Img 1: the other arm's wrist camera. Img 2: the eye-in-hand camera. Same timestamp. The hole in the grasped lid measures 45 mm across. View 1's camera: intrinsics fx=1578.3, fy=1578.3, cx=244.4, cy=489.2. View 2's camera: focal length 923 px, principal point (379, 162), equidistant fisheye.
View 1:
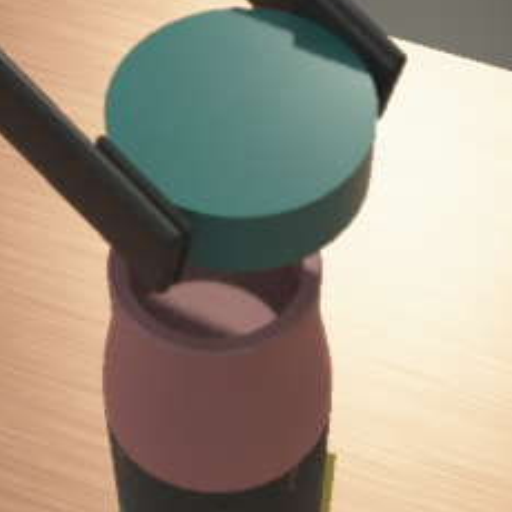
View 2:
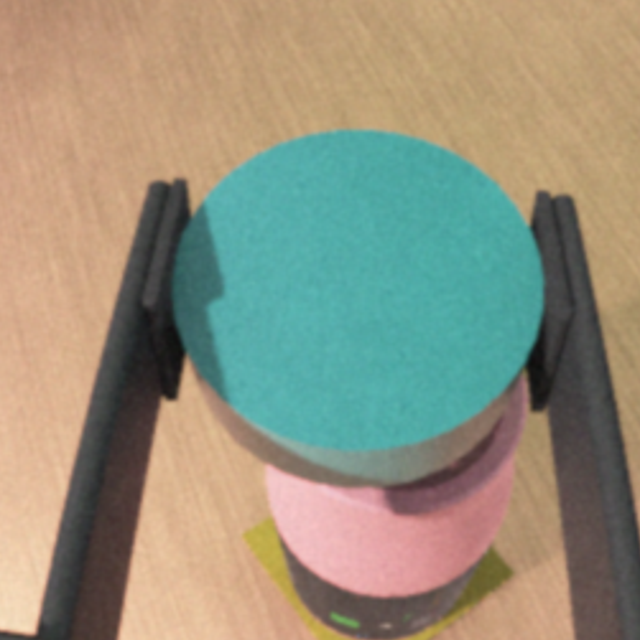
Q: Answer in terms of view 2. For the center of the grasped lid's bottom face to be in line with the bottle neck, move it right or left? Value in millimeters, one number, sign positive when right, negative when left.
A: 8
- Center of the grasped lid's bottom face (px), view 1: (240, 166)
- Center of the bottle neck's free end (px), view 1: (214, 263)
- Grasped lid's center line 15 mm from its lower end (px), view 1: (240, 112)
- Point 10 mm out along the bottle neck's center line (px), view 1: (214, 233)
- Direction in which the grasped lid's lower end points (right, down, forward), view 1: [0.00, 0.48, 0.88]
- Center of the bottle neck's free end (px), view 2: (400, 391)
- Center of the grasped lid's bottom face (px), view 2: (357, 328)
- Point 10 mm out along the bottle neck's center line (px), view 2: (404, 367)
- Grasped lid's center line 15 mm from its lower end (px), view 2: (358, 278)
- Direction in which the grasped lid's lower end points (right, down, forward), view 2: [-0.03, 0.60, 0.80]
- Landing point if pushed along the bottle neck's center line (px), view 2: (355, 391)
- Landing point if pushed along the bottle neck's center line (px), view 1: (240, 241)
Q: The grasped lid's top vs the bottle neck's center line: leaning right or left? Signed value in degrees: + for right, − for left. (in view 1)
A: -0.2
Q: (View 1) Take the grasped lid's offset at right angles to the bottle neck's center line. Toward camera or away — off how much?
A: 5 mm away from the camera.
